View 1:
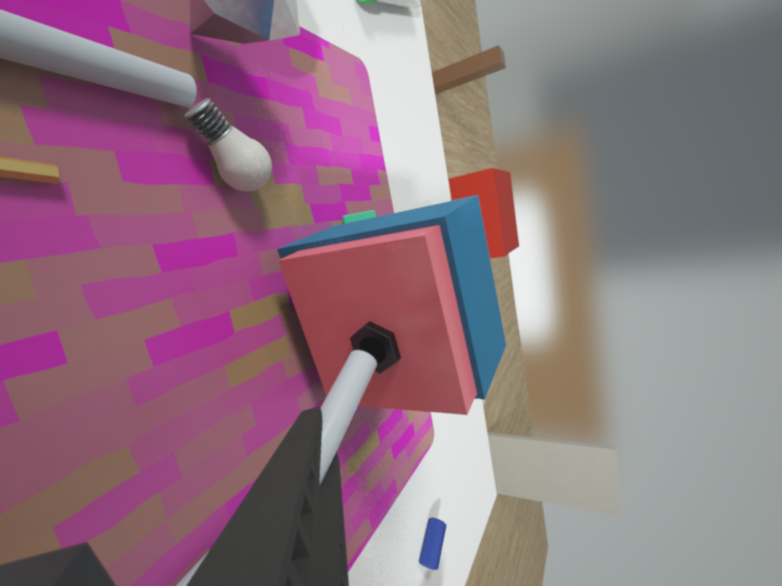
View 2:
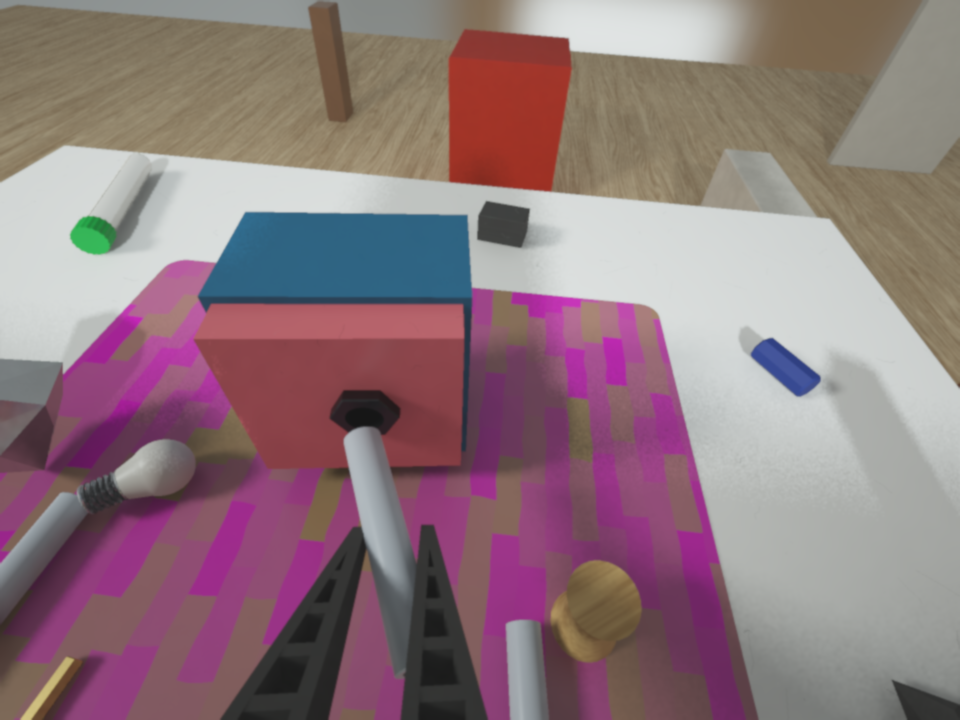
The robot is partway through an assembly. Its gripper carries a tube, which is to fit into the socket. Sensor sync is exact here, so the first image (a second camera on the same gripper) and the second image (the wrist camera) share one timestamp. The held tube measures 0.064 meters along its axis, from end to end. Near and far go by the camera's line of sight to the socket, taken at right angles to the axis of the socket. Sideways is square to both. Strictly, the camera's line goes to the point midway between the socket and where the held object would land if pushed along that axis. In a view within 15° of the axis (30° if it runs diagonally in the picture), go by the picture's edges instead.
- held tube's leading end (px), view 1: [363, 360]
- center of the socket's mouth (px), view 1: [372, 350]
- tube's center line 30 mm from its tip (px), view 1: [328, 429]
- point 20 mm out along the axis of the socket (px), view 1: [345, 378]
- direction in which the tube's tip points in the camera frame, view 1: [0.34, -0.64, 0.68]
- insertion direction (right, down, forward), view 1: [0.44, -0.38, 0.81]
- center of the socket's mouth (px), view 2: [364, 419]
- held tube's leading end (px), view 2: [362, 438]
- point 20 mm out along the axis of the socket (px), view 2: [356, 475]
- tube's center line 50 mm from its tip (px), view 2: [403, 603]
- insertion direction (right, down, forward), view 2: [-0.05, -0.74, 0.68]
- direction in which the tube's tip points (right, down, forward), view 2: [-0.36, -0.70, 0.62]
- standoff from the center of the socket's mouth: 7 mm
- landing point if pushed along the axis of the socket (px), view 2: [365, 419]
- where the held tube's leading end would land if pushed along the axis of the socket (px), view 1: [372, 350]
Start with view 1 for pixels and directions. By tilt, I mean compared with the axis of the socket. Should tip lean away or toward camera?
away
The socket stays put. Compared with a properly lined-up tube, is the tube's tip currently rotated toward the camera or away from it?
The tip is rotated 11° toward the camera.
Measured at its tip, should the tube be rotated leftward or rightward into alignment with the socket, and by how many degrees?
Rightward, 14°
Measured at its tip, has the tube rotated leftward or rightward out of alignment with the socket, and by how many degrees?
Leftward, 14°
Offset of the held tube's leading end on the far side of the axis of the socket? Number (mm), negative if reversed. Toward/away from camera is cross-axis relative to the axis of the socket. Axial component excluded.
0
